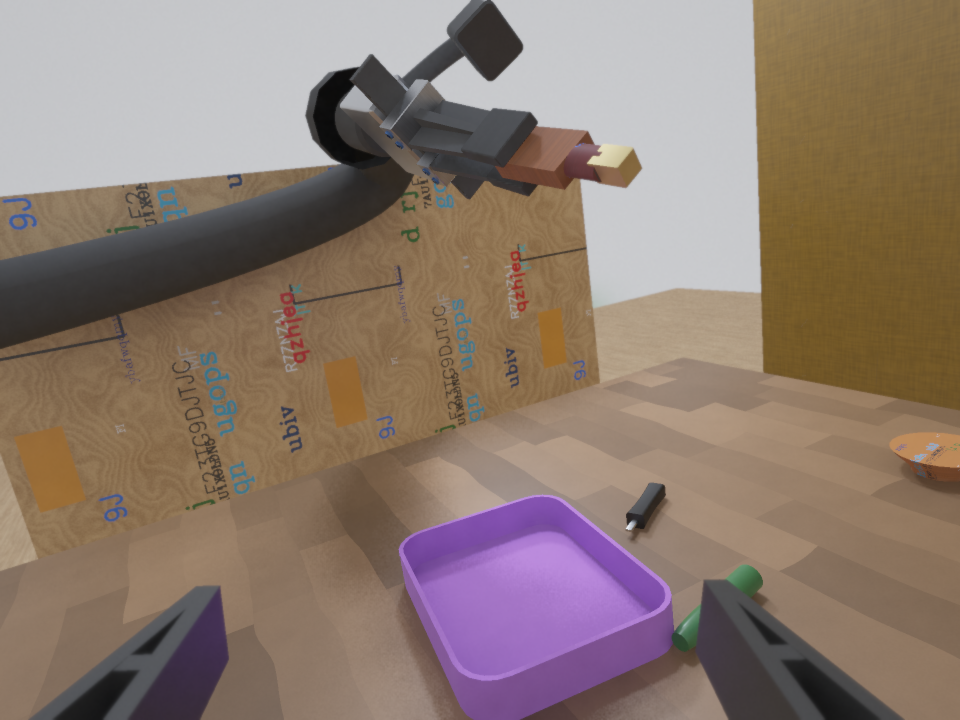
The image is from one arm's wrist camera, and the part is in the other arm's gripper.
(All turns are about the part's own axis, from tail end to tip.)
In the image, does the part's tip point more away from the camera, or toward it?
toward
